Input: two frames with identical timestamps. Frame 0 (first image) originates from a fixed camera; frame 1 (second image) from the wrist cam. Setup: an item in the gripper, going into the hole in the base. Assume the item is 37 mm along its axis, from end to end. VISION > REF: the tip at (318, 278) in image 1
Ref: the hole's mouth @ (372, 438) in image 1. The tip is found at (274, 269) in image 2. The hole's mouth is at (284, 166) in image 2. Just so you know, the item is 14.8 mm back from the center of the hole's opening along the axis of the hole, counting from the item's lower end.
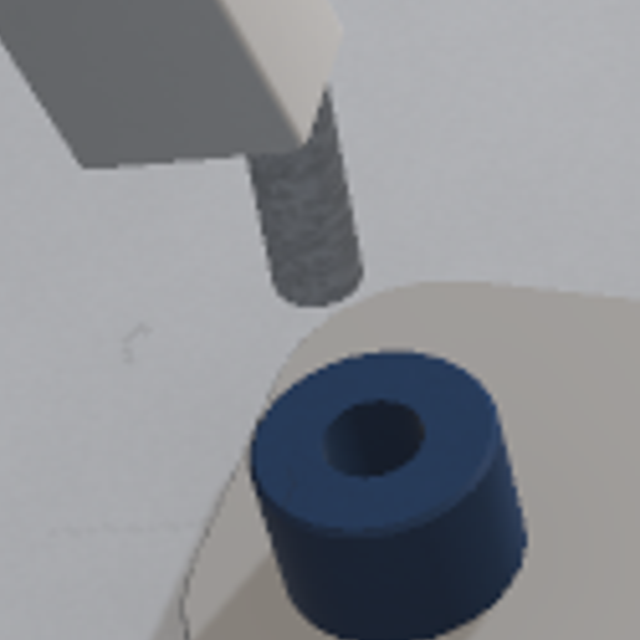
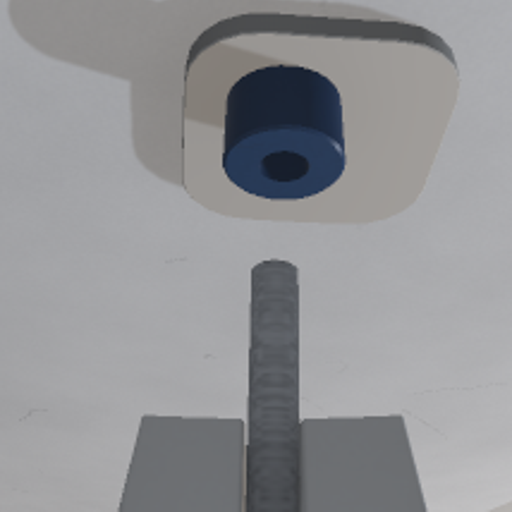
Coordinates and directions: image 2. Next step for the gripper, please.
Swing the item's back end 4° towards the camera, pivoting on its tip. Move the item 0.0011 m right. Then push it straight in.
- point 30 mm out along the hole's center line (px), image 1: (270, 72)
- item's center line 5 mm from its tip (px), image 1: (306, 217)
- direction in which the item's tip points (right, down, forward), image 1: [0.02, 0.65, 0.76]
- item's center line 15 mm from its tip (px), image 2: (273, 394)
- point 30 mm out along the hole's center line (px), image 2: (285, 393)
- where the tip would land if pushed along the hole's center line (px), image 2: (275, 166)
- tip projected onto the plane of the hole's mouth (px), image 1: (367, 452)
